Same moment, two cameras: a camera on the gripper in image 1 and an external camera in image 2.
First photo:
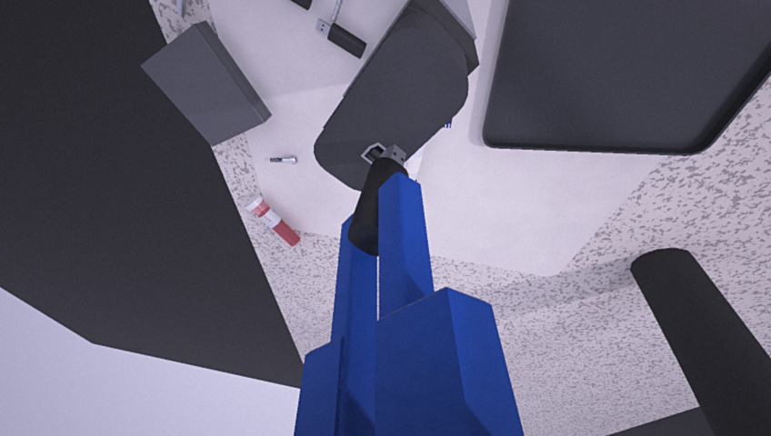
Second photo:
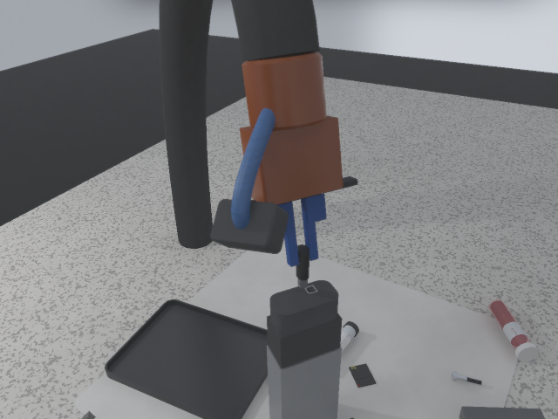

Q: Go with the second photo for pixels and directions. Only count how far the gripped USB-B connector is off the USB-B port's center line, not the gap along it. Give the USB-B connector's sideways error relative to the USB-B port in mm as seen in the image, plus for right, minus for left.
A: -8.3 mm
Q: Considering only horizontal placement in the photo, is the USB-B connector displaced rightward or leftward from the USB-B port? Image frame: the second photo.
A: It's displaced leftward.
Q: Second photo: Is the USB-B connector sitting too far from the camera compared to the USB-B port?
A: No
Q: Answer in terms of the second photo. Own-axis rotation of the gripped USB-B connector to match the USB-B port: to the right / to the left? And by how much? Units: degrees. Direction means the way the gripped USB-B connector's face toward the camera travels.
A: 1 degree left
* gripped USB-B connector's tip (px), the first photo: [394, 154]
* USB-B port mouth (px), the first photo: [378, 156]
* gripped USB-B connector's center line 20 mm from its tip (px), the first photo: [386, 186]
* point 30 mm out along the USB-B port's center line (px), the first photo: [362, 203]
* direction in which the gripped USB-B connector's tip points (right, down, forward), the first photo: [0.18, -0.69, 0.70]
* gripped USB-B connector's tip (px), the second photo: [302, 286]
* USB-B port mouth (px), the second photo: [310, 289]
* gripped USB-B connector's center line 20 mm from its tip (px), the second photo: [302, 269]
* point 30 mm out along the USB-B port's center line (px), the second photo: [311, 265]
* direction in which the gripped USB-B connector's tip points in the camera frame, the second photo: [0.02, 0.86, 0.51]
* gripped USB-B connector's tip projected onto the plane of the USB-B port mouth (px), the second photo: [302, 289]
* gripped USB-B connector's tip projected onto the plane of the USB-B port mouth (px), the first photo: [396, 148]
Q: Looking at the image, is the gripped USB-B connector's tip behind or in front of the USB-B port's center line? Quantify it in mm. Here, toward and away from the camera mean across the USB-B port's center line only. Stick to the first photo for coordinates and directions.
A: 5.9 mm in front
